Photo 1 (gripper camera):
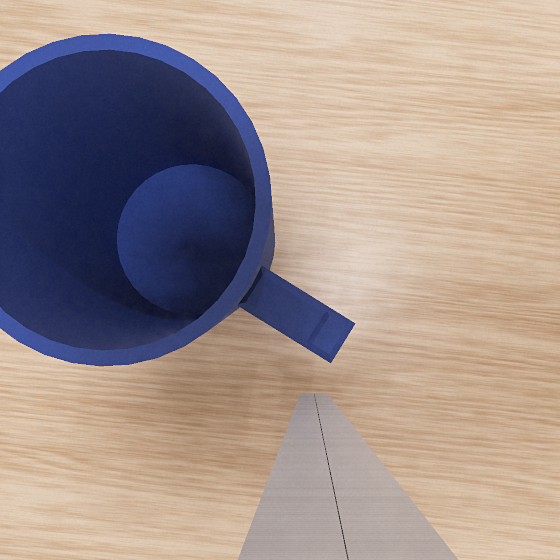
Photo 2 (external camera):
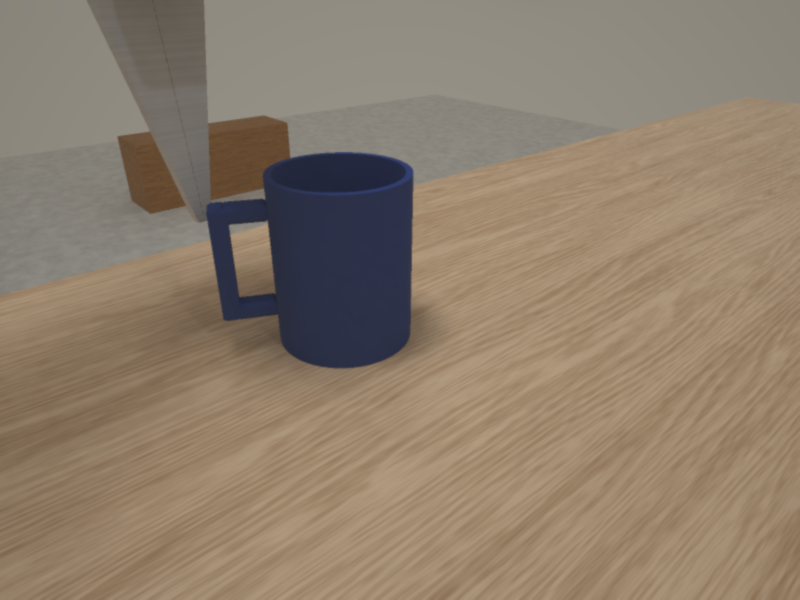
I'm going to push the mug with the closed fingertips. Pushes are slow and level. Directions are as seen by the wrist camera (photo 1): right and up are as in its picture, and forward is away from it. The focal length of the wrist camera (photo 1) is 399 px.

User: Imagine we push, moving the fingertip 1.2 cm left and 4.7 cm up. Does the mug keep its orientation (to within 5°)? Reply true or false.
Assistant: false

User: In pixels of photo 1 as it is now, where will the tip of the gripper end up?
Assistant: (272, 235)

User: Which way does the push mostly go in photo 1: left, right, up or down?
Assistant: up

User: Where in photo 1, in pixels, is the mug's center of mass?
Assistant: (185, 239)
